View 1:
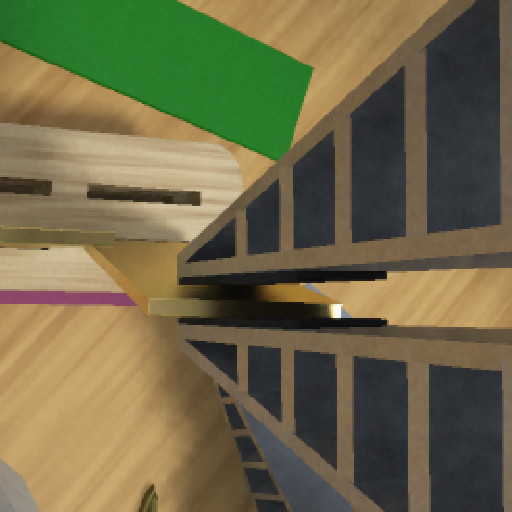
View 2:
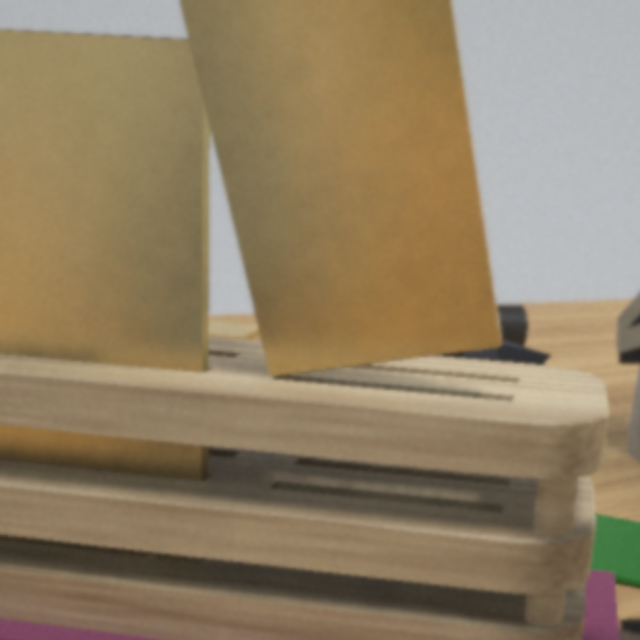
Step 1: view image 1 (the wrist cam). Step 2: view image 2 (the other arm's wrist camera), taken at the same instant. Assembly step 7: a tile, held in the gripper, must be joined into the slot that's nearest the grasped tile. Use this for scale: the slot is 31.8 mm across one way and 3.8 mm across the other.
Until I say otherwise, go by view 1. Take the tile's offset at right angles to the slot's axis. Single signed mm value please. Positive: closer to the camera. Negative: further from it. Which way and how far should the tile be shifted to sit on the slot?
-1.3

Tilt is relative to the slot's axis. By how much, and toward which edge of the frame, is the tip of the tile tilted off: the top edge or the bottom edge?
8.5° toward the top edge

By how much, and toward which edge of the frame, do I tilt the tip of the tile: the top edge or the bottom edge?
8.5° toward the bottom edge

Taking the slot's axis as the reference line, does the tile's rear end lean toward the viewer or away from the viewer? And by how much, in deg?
12.9 degrees toward

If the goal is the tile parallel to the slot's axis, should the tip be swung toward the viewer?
Yes
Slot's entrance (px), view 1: (143,246)
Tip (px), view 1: (145,246)
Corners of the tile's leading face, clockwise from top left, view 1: (84,238), (205,242), (204,253), (83,249)
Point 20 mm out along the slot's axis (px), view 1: (182,245)
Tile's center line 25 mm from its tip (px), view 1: (171,262)
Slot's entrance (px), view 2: (392,387)
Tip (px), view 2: (384,359)
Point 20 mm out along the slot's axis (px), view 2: (401,231)
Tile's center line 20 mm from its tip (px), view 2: (355,205)
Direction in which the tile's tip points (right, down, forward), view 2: [0.17, 0.90, 0.41]
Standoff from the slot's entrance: 3.6 mm
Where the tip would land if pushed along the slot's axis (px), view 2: (383,386)
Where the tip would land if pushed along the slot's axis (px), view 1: (138,246)
